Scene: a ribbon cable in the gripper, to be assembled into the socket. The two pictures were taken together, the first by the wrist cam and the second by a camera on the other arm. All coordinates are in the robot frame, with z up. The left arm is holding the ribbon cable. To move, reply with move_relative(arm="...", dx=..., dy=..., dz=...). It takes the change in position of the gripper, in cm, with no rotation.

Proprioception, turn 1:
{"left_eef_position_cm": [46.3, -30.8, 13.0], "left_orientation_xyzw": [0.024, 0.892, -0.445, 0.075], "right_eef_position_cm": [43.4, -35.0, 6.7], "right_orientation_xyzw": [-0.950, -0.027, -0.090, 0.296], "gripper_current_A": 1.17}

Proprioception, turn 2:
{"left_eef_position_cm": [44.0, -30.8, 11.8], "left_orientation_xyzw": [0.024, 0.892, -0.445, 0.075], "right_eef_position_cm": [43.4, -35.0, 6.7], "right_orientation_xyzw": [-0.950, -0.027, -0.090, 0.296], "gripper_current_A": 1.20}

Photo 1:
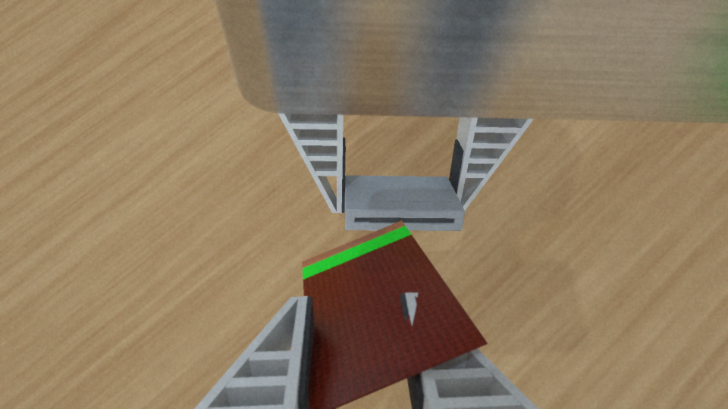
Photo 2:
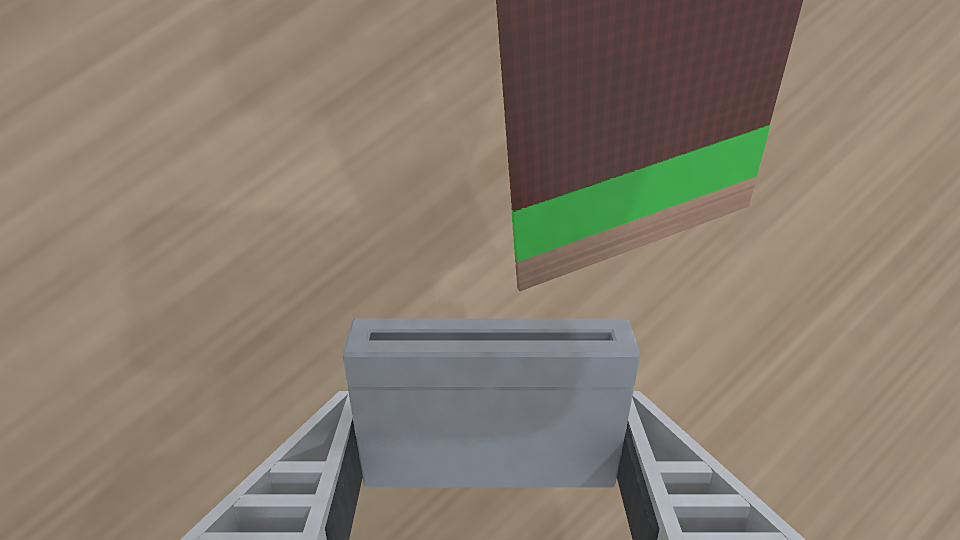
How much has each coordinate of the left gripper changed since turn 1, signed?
[-2.3, 0.0, -1.2]
